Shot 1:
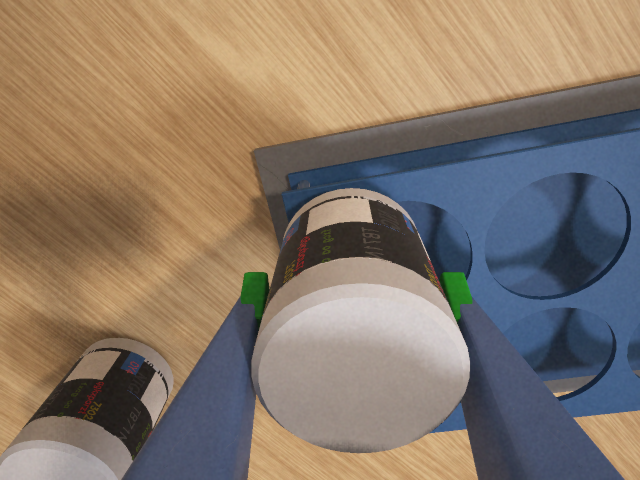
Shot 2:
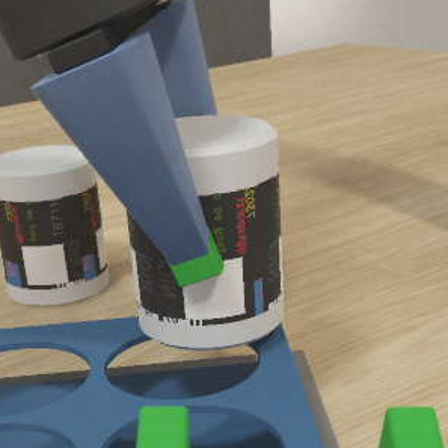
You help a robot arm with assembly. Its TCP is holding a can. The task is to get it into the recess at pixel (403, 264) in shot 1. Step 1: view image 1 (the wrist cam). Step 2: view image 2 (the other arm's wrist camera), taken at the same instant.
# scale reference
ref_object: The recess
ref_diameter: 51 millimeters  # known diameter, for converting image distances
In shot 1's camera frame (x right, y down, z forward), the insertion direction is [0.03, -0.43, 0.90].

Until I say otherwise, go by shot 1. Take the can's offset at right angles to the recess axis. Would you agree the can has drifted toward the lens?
Yes
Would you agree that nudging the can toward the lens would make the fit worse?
Yes
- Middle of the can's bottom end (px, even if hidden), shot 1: [350, 251]
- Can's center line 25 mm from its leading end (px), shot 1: [353, 288]
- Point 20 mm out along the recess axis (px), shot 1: [412, 292]
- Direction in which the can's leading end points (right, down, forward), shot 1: [0.03, -0.43, 0.90]
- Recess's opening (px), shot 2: [182, 360]
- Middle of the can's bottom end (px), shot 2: [211, 320]
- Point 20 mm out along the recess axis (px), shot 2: [177, 304]
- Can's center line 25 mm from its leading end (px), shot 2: [206, 252]
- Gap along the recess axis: 4.7 mm
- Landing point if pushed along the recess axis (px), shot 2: [212, 333]
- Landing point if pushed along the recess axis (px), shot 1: [350, 245]
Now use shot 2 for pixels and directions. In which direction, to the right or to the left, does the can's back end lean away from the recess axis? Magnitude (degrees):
0°
